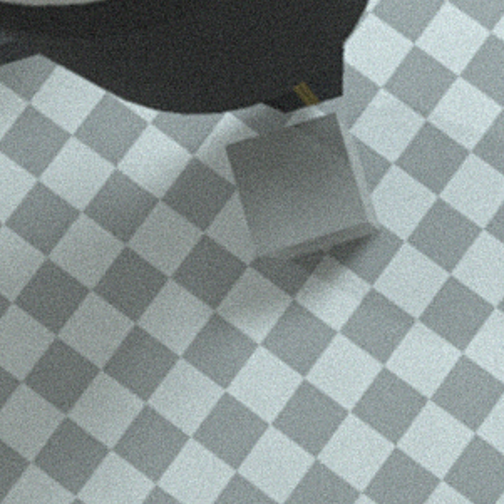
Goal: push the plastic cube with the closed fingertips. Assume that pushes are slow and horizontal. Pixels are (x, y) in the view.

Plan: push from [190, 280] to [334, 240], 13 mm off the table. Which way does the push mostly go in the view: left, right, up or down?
right

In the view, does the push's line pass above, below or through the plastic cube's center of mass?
Below it

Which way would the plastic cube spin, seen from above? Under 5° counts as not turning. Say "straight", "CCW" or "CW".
CCW
